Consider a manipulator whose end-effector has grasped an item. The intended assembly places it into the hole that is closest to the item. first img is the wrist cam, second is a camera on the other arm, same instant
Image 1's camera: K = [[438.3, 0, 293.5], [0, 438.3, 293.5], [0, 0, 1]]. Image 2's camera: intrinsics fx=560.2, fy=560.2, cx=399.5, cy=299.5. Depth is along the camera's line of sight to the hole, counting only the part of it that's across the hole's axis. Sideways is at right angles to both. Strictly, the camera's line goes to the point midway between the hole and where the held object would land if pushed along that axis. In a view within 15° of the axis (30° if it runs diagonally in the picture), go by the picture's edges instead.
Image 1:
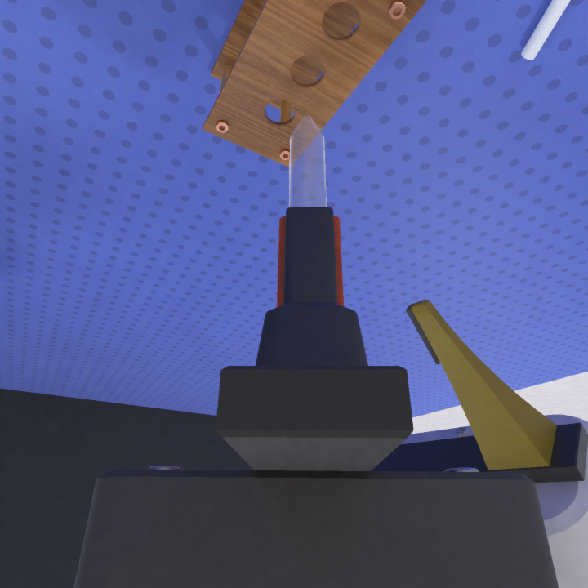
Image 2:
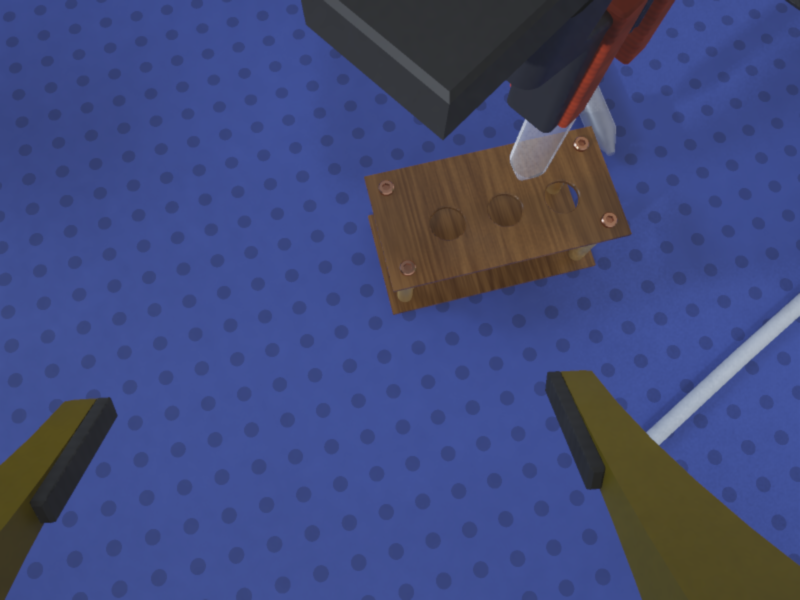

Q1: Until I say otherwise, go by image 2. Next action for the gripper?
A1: It's lined up and straight, so guide it straight in.
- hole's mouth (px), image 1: x=307, y=72
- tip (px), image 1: x=307, y=118
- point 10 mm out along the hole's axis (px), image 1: x=307, y=93
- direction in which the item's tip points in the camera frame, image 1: [0.01, -0.88, 0.47]
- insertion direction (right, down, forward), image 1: [0.01, -0.88, 0.47]
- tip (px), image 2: x=521, y=176
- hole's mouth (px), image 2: x=505, y=209
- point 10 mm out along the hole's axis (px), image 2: x=512, y=195
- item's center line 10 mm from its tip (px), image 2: x=530, y=157
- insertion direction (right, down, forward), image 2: [-0.02, 0.25, 0.97]
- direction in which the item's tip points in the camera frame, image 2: [-0.02, 0.24, 0.97]
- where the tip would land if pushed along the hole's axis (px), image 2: x=505, y=208
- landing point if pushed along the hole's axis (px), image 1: x=306, y=71
